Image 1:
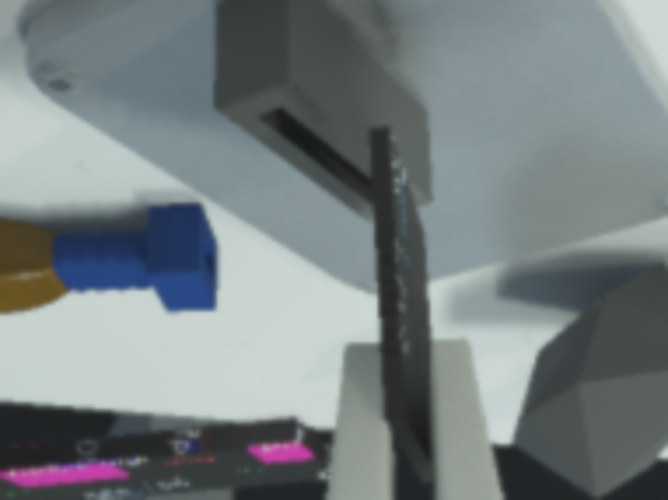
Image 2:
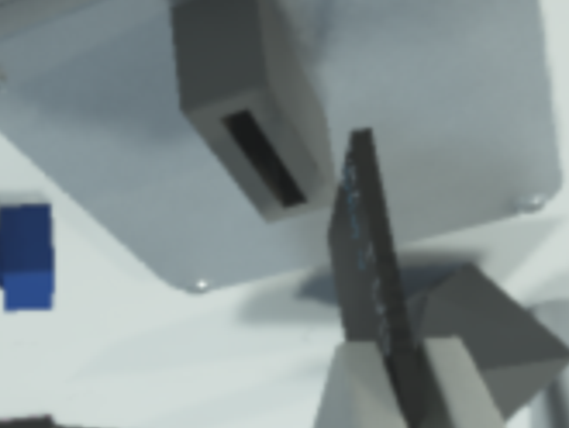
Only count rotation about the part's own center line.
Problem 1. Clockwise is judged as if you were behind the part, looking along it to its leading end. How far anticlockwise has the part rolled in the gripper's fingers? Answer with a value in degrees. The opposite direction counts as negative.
9

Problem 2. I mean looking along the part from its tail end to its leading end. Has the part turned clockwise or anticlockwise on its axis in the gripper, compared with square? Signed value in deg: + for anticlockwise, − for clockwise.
9

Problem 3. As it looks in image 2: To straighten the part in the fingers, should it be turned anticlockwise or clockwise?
clockwise
